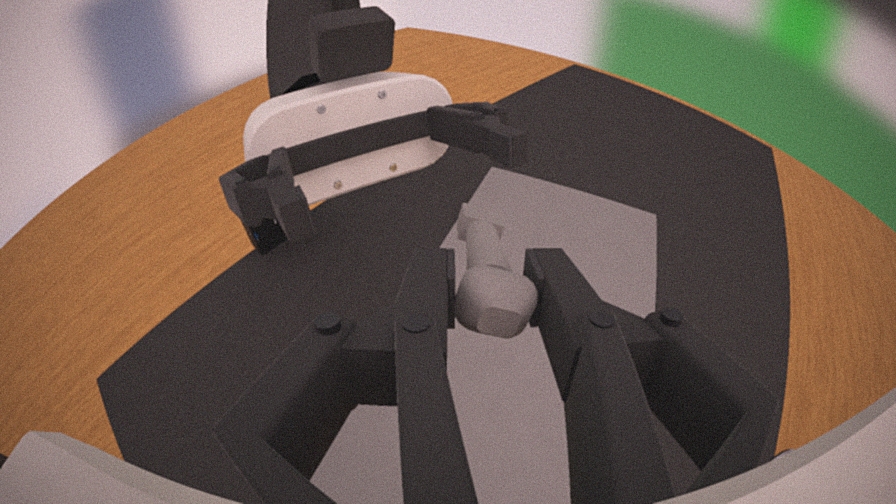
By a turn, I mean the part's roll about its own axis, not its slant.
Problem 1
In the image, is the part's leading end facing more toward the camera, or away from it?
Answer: away
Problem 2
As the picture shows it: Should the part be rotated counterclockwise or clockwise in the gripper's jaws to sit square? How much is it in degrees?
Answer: counterclockwise, 16°
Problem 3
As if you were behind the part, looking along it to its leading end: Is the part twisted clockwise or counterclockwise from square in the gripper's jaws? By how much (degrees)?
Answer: clockwise, 16°
